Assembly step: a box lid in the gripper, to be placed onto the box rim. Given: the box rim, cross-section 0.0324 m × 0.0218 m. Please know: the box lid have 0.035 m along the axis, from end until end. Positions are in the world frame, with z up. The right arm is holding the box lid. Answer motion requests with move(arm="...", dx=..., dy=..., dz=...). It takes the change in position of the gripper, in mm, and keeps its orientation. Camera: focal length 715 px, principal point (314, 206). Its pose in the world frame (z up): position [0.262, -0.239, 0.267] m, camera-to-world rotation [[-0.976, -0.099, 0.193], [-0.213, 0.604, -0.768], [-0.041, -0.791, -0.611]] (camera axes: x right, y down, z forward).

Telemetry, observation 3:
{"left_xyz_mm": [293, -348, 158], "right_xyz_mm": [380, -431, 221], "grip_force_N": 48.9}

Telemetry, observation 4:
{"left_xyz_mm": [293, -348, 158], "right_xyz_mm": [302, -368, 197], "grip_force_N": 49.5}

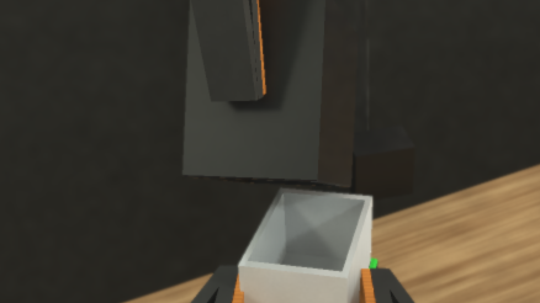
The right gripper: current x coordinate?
302 mm

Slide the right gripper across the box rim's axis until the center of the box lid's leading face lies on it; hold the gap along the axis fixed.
move(arm="right", dx=-7, dy=1, dz=0)

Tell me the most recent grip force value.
49.5 N

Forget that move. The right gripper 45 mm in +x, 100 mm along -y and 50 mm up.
move(arm="right", dx=45, dy=-100, dz=50)
